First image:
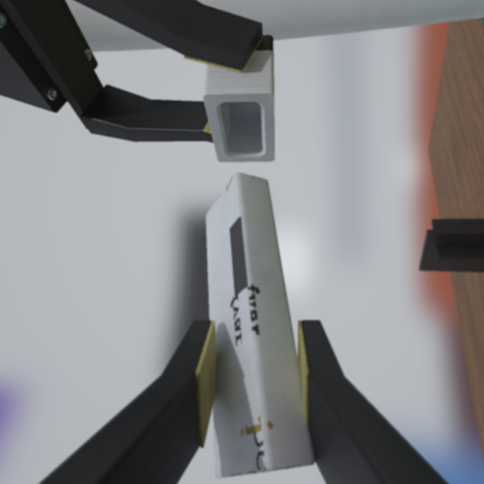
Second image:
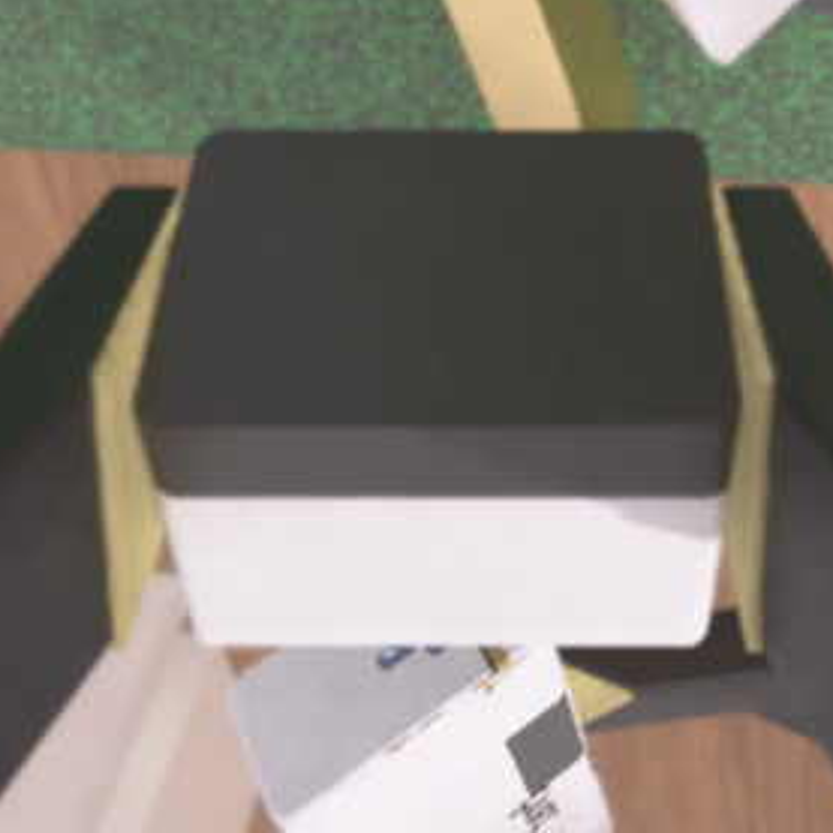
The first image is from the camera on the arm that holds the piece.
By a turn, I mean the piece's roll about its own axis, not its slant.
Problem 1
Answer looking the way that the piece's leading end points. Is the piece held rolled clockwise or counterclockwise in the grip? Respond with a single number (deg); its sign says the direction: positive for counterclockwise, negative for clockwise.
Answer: -30

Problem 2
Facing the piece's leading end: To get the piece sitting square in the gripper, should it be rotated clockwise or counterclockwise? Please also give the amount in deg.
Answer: clockwise, 30°

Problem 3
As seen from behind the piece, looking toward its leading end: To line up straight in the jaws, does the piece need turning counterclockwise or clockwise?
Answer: counterclockwise

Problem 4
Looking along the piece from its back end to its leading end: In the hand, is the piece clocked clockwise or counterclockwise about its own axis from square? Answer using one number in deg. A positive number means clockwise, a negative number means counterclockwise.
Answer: 30
